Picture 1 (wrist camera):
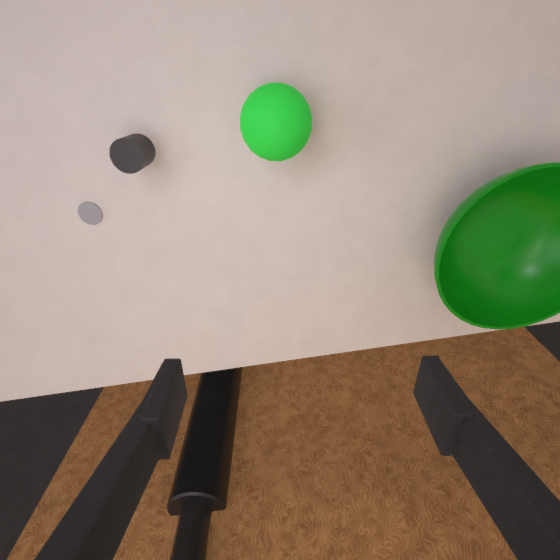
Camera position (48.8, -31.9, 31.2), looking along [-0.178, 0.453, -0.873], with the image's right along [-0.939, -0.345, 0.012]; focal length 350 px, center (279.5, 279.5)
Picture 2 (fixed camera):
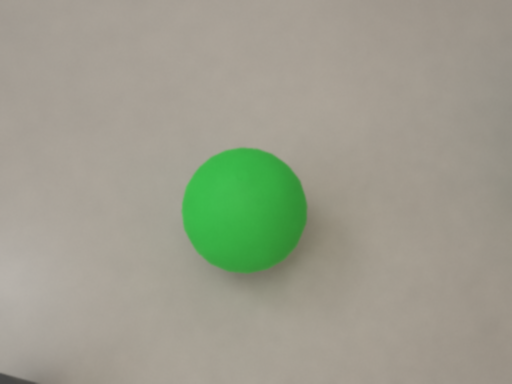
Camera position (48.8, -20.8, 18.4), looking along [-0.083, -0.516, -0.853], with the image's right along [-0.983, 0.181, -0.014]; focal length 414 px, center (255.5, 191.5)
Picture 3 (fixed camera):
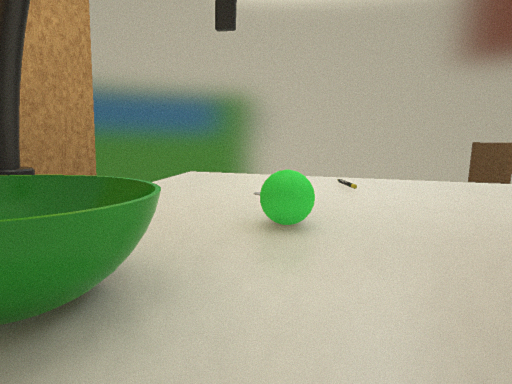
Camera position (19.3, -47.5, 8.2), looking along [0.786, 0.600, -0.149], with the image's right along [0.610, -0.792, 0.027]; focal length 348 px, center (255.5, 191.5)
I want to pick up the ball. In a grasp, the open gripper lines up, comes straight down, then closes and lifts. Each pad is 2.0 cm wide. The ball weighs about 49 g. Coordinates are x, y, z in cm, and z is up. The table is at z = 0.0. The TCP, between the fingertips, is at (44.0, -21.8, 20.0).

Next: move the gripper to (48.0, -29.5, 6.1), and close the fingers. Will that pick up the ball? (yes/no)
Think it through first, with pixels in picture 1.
Open fingertips: (197, 129) and (350, 128)
Their height above the table: 6.1 cm
Way in: clear.
Between the pads: nothing. They close 0.8 cm short of it.
Answer: no
